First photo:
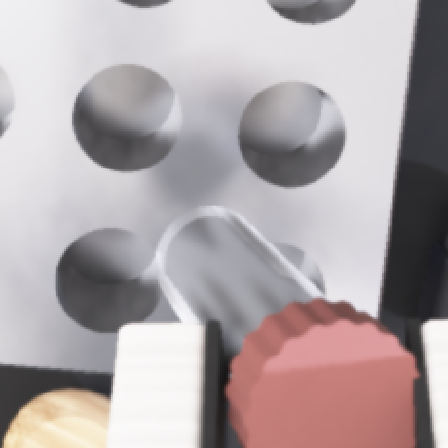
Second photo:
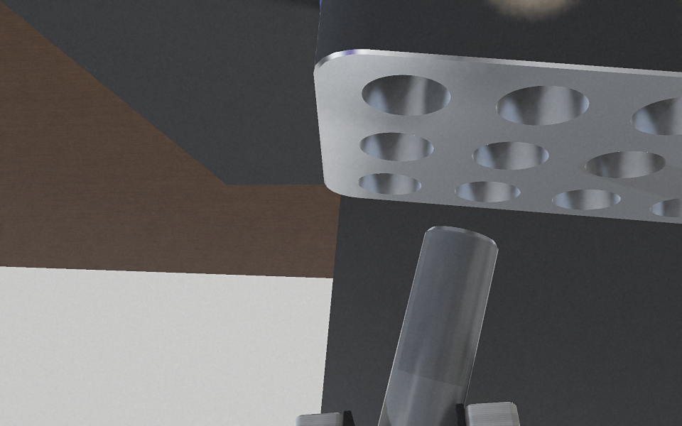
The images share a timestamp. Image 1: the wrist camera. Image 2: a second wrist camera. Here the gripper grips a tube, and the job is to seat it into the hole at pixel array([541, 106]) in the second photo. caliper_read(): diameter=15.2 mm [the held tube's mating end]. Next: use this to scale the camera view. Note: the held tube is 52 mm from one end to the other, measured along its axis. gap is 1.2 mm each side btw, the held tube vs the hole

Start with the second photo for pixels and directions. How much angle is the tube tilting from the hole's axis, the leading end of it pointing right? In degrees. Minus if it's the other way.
10

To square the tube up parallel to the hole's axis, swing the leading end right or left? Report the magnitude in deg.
left, 10°

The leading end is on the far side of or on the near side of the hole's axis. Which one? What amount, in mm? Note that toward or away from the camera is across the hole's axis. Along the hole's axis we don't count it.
far side, 10.1 mm
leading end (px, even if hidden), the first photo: (206, 257)
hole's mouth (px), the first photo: (109, 280)
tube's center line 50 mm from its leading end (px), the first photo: (328, 405)
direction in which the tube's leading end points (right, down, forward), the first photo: [-0.24, -0.07, 0.97]
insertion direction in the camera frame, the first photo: [-0.06, -0.08, 0.99]
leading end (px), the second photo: (462, 237)
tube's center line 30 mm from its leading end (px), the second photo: (428, 382)
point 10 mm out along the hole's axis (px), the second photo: (541, 153)
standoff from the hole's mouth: 24.4 mm
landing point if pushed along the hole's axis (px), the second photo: (466, 128)
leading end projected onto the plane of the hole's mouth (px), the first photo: (195, 209)
